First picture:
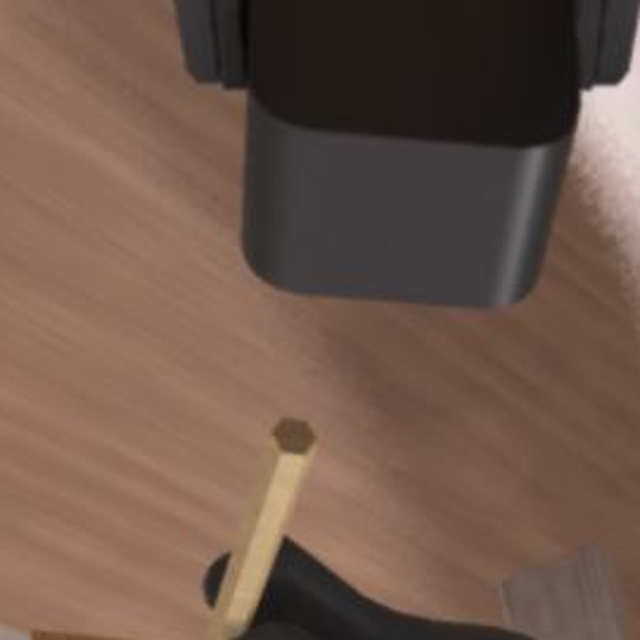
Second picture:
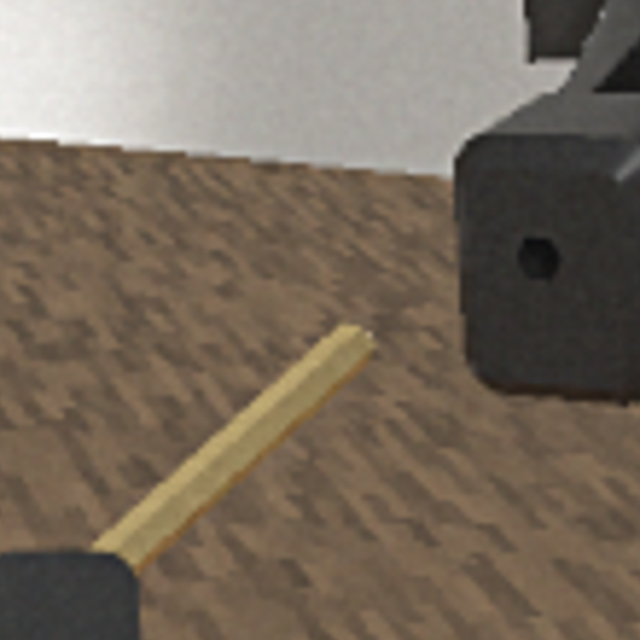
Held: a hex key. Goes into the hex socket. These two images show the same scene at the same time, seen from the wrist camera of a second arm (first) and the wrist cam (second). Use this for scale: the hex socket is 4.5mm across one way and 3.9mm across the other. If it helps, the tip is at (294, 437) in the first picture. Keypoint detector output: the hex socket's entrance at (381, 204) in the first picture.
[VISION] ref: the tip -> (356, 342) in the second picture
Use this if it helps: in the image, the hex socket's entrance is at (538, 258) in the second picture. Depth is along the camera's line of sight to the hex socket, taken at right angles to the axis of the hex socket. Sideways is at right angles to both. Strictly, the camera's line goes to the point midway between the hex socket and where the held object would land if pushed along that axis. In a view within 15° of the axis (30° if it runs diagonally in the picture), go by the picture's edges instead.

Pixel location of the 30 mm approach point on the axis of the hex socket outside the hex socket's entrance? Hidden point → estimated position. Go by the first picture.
(345, 471)
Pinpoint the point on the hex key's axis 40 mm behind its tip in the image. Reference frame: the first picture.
(232, 616)
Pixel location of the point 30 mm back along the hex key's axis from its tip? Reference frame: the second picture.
(133, 543)
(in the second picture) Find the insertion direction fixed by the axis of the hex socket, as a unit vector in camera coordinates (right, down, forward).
[0.58, -0.45, 0.68]
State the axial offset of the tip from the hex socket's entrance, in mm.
24.8 mm
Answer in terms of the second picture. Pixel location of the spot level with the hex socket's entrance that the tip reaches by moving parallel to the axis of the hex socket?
(491, 246)
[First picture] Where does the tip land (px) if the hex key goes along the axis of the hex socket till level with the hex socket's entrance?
(313, 209)
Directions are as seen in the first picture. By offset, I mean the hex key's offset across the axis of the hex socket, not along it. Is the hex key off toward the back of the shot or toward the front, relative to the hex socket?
Toward the front
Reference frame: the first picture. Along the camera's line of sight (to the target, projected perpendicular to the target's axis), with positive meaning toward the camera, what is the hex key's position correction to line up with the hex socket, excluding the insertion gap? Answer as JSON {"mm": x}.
{"mm": -1.2}
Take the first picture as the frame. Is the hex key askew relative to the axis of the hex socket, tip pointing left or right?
right
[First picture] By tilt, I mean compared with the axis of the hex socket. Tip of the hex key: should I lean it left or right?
Left.
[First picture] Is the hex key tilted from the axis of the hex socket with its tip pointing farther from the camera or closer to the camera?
closer
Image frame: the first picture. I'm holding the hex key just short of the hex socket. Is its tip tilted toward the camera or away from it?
Toward the camera.
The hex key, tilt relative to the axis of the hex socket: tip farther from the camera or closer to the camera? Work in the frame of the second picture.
closer
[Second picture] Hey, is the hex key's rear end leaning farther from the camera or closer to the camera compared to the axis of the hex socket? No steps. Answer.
farther
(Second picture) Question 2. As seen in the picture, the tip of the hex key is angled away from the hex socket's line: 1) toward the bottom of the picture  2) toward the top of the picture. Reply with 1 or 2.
2
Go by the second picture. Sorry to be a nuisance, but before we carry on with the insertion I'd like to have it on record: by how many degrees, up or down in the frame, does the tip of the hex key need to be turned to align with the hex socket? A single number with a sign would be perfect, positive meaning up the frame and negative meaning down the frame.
-5°
